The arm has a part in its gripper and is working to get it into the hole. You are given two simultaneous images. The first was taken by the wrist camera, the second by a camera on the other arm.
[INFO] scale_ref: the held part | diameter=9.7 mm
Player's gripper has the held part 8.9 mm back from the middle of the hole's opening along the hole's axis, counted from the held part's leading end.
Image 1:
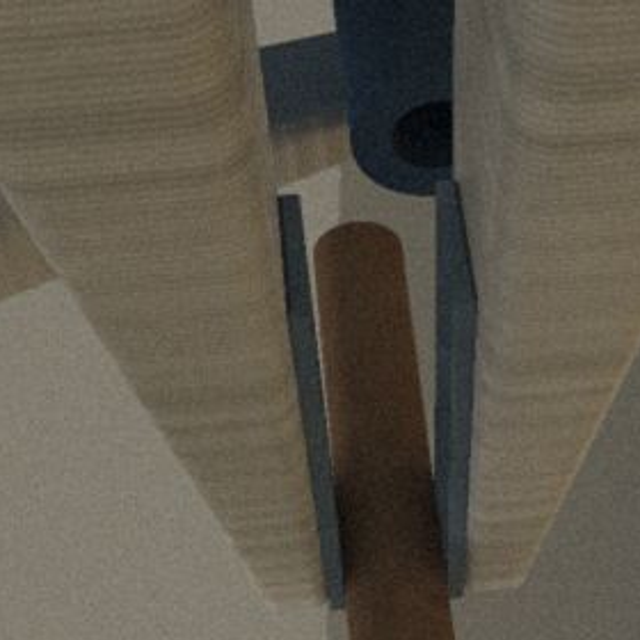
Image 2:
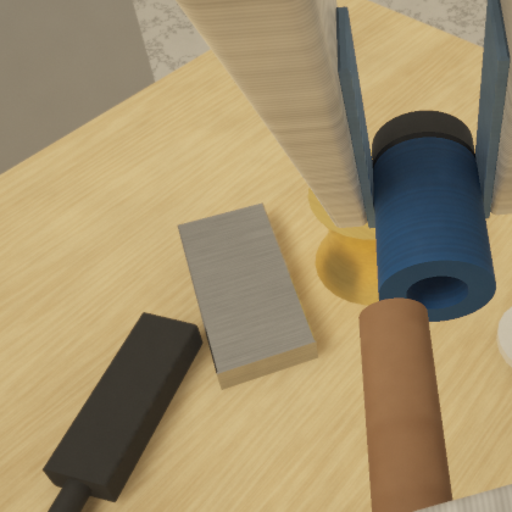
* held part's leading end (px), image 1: [357, 252]
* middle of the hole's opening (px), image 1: [438, 135]
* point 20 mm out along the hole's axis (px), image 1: [462, 288]
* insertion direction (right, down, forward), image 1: [-0.12, -0.90, 0.43]
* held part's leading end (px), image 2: [393, 316]
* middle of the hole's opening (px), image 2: [437, 293]
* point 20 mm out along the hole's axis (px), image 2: [450, 415]
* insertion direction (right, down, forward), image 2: [-0.08, -0.79, 0.61]
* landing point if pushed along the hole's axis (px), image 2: [390, 263]
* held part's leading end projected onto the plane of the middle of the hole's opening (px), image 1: [349, 188]

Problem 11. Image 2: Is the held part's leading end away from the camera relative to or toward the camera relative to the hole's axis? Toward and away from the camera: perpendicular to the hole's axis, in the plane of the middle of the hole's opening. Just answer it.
toward

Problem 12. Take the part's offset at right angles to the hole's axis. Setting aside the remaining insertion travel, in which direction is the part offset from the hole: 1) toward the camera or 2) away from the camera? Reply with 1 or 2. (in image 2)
1

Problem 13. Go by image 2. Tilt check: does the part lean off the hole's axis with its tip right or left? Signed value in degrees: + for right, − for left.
-2

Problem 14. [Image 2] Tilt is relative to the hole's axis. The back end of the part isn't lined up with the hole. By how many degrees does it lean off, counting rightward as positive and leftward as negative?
+2°

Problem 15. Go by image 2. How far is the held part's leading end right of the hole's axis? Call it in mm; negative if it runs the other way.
-6.8

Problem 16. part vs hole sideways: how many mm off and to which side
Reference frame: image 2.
6.8 mm, left

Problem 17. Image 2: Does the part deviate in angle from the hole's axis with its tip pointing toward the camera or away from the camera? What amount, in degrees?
0 degrees

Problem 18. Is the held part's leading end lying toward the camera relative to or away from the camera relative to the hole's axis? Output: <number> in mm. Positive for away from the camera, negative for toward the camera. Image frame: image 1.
6.0

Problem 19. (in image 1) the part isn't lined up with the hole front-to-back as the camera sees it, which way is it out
back, away from the camera

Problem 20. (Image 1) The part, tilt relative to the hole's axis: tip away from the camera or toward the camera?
away

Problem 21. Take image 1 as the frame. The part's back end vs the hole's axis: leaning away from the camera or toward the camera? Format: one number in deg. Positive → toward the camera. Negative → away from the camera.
2
